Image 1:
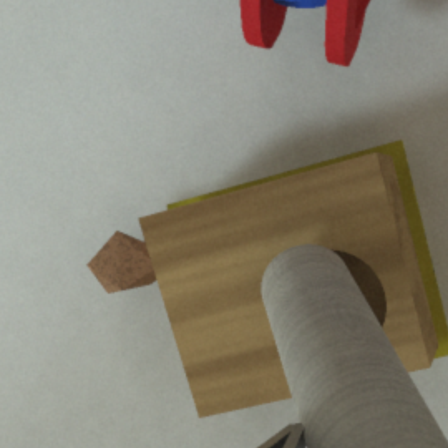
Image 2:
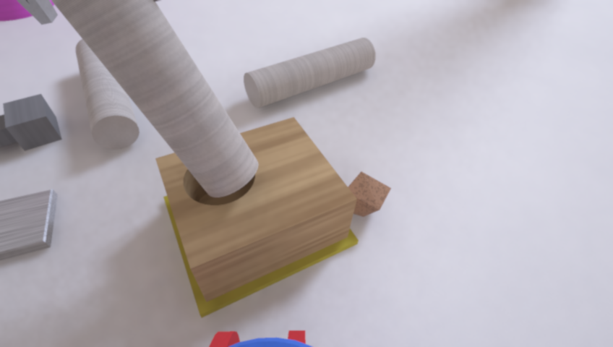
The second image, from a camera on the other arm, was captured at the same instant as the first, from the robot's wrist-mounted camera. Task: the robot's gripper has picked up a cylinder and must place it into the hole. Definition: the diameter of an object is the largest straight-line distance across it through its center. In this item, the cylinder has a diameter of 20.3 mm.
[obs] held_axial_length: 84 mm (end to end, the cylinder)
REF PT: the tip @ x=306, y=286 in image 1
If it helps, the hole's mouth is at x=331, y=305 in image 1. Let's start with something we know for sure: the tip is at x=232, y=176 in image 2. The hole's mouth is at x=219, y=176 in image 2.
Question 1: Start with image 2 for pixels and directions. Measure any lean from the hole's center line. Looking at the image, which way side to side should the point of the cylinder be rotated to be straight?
Left
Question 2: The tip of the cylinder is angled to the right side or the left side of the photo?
It is angled to the right side.
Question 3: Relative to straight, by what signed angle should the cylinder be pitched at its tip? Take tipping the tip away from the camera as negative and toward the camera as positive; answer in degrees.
-18°
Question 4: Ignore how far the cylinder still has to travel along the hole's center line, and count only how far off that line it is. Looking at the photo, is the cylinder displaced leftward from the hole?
No
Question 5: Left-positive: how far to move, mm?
4.4 mm
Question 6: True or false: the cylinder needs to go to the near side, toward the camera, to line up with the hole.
False
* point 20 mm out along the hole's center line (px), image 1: x=311, y=320
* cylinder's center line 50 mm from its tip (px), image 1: x=355, y=399
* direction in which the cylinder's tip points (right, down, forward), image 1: [-0.25, -0.45, 0.85]
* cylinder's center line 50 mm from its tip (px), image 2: x=134, y=39
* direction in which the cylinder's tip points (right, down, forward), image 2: [0.40, 0.73, 0.56]
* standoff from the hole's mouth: 4.8 mm
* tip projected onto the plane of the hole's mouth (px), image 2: x=234, y=184
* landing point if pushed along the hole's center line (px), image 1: x=311, y=284
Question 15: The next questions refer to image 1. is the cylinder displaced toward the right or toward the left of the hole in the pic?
toward the left
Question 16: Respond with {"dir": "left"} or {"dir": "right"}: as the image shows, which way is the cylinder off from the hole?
{"dir": "left"}
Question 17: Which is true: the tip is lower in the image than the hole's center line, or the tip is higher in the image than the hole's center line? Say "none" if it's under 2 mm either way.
higher
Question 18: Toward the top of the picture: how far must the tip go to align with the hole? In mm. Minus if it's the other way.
-4.9
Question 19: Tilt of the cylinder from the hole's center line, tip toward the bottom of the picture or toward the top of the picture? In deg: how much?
up, 15°
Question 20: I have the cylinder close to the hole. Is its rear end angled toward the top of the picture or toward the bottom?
Bottom
